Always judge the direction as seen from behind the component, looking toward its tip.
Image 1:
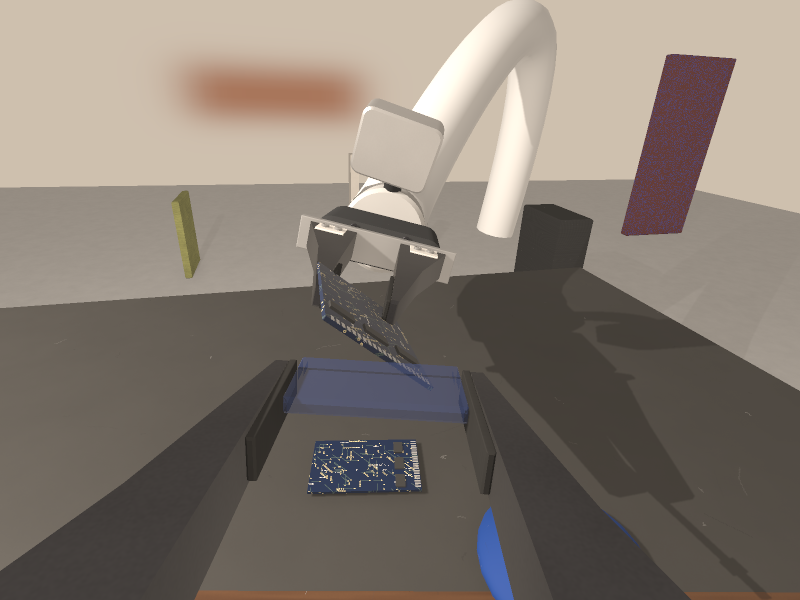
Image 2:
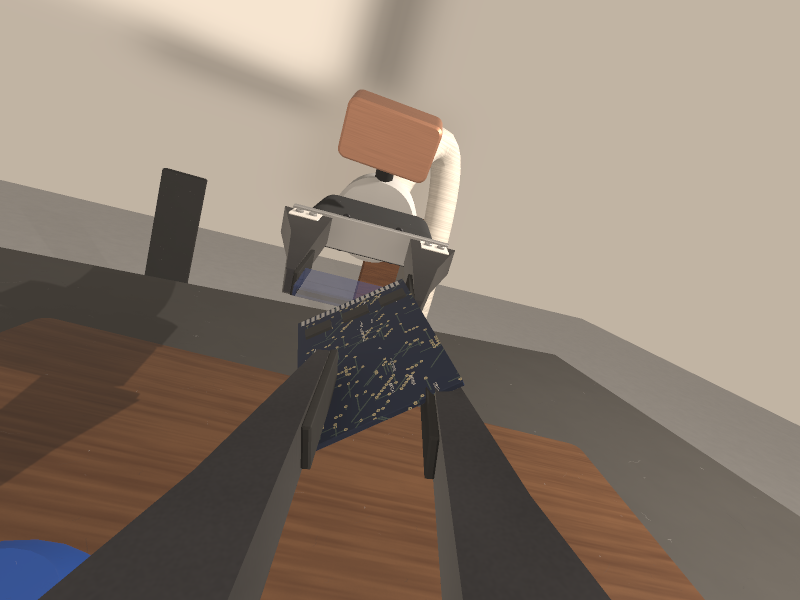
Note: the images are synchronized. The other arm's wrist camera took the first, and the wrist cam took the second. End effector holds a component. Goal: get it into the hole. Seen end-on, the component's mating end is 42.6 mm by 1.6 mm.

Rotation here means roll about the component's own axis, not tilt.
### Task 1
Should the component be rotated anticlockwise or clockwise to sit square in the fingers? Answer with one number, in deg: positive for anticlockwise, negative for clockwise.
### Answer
-25

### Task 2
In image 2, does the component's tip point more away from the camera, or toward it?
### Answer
Away

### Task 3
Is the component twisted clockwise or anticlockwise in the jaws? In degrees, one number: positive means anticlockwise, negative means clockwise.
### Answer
+25
